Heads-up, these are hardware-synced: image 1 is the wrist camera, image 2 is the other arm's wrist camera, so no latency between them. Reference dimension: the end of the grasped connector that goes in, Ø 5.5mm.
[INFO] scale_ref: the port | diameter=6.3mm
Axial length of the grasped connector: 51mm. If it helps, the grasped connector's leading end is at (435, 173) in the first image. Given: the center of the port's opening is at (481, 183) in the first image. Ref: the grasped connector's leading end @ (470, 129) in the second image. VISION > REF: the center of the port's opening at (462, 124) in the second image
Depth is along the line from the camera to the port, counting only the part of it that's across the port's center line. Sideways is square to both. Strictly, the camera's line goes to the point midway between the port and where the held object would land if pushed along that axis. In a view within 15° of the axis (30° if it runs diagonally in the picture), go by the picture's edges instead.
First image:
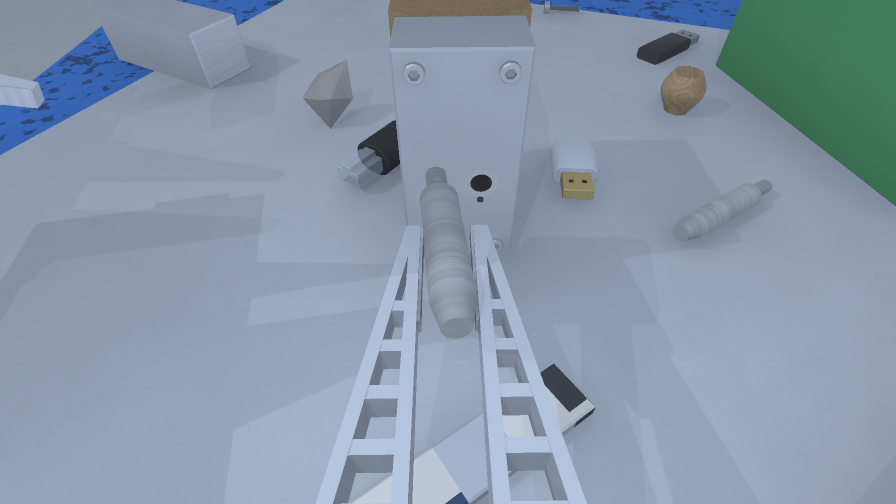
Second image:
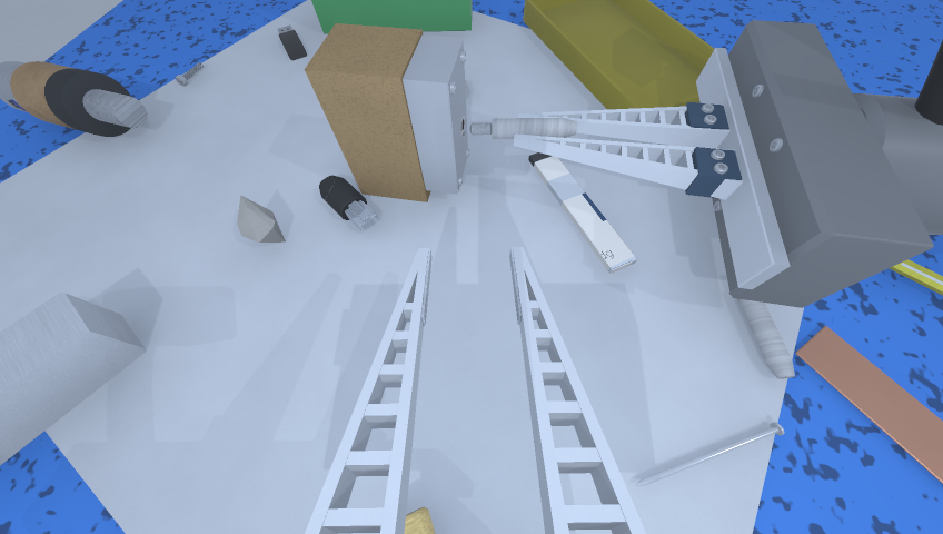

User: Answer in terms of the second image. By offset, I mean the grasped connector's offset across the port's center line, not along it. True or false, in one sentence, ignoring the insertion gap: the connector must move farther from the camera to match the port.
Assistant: True, it must move farther from the camera.
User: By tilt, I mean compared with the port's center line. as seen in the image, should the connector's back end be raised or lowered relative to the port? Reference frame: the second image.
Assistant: it should be lowered.
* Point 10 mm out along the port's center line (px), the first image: (483, 206)
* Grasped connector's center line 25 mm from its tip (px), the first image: (444, 235)
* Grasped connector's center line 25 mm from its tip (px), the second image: (521, 128)
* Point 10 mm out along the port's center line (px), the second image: (481, 126)
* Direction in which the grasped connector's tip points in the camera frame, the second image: [-0.99, -0.04, 0.12]
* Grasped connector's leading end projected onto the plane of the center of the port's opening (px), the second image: (457, 127)
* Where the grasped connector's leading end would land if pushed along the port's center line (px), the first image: (435, 158)
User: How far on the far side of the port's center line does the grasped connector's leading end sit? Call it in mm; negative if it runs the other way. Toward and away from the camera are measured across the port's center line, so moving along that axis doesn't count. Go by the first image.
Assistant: -9
